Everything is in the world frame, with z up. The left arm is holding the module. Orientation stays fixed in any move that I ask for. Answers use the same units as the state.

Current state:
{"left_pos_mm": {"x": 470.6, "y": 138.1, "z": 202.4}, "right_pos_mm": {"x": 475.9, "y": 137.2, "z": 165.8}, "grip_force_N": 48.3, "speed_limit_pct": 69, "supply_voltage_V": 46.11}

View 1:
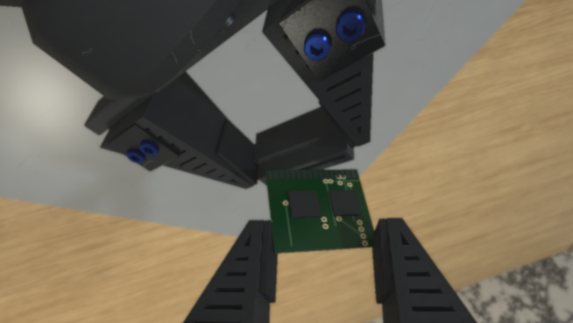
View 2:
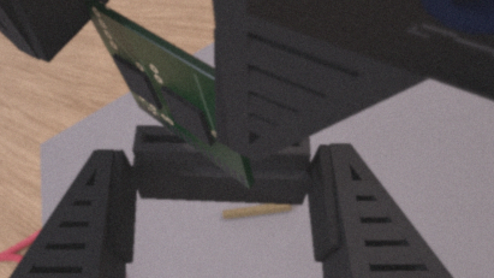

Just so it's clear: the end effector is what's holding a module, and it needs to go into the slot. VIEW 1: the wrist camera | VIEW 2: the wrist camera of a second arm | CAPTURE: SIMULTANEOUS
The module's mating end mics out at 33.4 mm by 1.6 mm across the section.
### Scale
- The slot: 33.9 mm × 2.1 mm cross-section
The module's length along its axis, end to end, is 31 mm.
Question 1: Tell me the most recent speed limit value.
69%
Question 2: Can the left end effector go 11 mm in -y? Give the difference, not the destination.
{"x": 0.0, "y": -11.0, "z": 0.0}
